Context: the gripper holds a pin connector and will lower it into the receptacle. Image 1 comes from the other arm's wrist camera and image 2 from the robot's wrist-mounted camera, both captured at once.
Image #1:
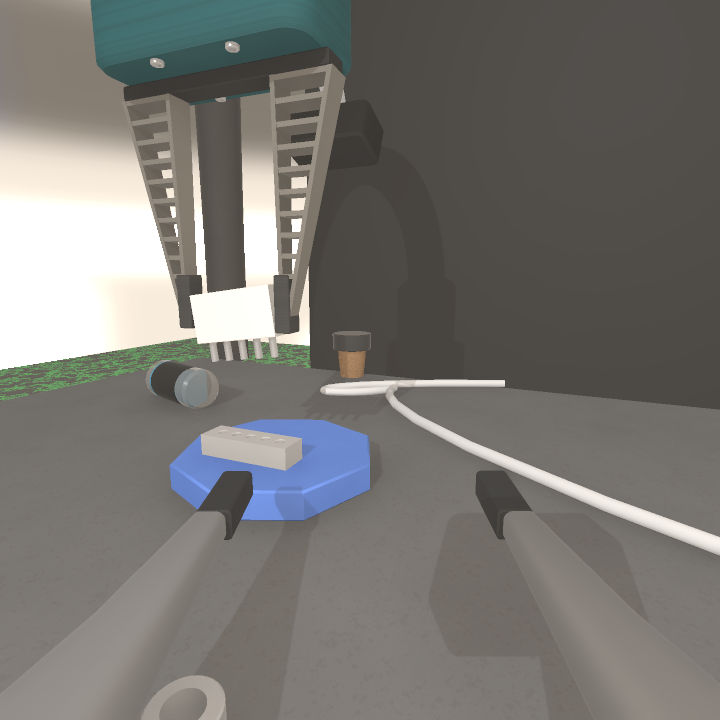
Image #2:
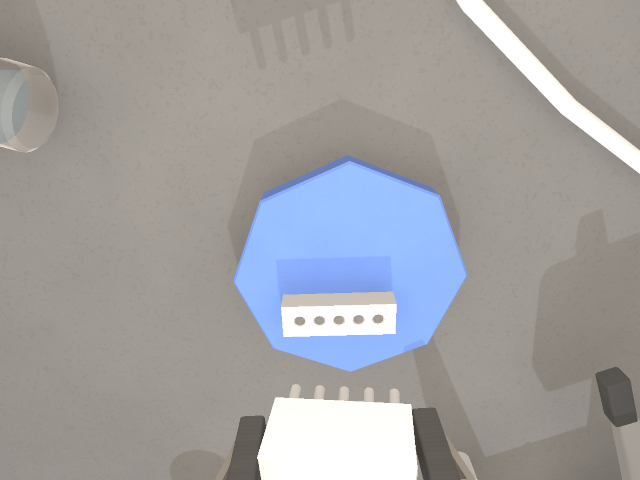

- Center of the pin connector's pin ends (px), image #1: (244, 359)
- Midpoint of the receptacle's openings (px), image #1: (250, 436)
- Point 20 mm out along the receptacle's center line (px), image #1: (248, 394)
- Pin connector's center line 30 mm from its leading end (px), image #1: (233, 291)
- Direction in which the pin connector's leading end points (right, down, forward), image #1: [0.12, 0.98, 0.14]
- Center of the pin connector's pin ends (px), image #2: (344, 390)
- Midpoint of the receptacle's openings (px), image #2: (339, 320)
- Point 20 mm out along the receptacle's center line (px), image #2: (341, 351)
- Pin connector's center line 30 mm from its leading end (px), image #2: (336, 473)
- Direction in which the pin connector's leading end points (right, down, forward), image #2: [0.13, -0.39, 0.91]
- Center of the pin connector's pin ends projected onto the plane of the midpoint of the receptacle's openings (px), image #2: (339, 325)
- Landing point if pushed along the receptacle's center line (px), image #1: (248, 437)
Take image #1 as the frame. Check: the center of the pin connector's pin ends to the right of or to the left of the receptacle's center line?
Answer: Left
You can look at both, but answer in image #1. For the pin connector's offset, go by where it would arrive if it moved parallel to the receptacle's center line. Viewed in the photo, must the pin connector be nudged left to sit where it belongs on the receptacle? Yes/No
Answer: No
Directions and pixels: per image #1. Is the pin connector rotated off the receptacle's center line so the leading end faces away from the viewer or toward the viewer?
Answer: Toward
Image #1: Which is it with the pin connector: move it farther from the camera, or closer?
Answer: Move it farther from the camera, 1.7 mm.
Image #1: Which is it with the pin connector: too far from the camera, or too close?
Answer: Too close to the camera, 1.7 mm.
